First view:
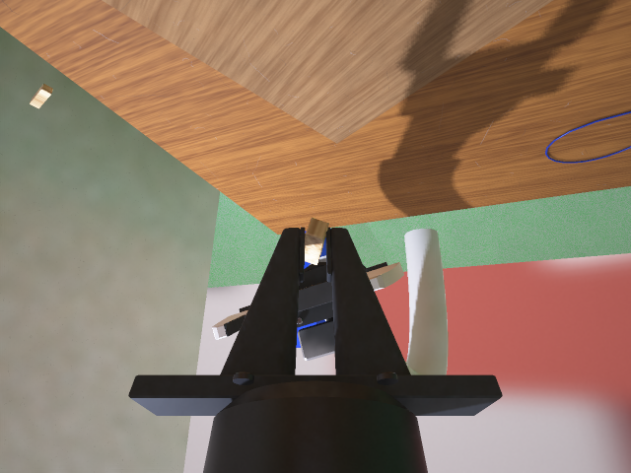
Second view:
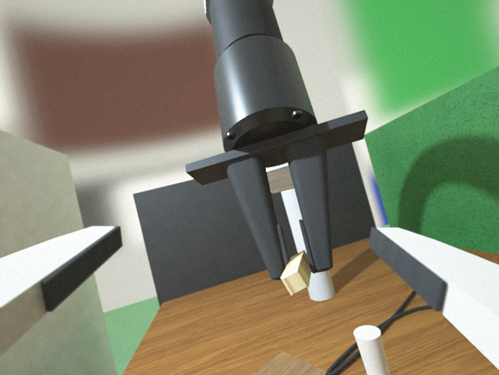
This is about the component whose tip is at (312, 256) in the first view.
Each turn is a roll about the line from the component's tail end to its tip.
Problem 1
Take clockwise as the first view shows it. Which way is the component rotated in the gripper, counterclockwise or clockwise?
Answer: Clockwise

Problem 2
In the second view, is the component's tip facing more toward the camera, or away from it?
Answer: Toward

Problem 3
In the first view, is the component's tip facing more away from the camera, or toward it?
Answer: Away

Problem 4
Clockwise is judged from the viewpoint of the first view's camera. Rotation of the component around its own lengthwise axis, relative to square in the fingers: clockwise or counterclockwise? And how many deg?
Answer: 18 deg clockwise
